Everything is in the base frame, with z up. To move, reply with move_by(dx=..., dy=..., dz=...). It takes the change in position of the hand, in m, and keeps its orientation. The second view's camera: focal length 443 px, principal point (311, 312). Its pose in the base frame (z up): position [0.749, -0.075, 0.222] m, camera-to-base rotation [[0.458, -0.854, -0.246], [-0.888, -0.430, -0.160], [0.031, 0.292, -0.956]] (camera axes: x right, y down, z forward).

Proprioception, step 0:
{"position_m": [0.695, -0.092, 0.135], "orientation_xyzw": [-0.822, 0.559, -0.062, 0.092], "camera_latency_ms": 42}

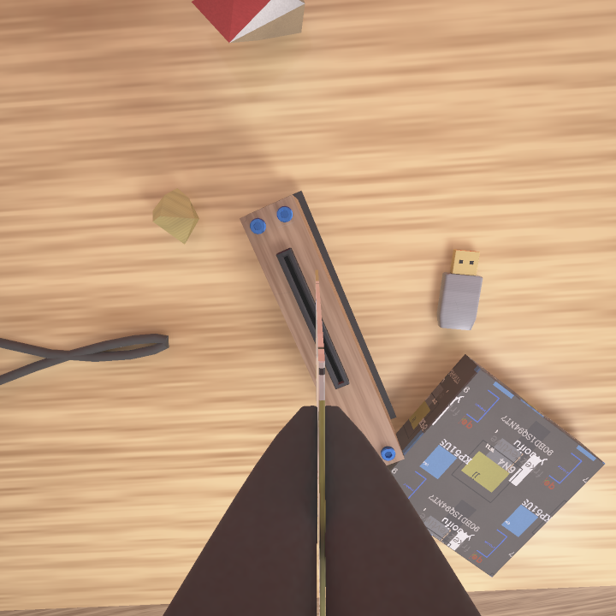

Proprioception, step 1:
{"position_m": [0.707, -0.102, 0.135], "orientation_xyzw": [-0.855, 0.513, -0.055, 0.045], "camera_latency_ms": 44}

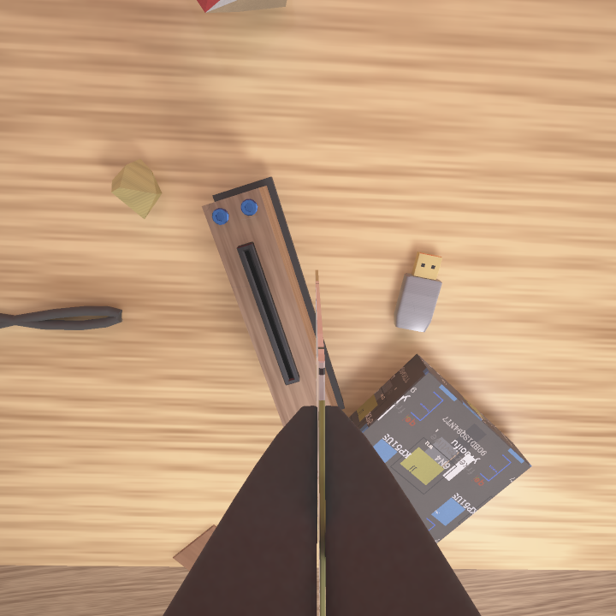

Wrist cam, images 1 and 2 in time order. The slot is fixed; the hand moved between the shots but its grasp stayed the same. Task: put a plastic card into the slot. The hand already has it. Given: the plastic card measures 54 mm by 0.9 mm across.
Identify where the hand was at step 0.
[0.695, -0.092, 0.135]
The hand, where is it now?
[0.707, -0.102, 0.135]
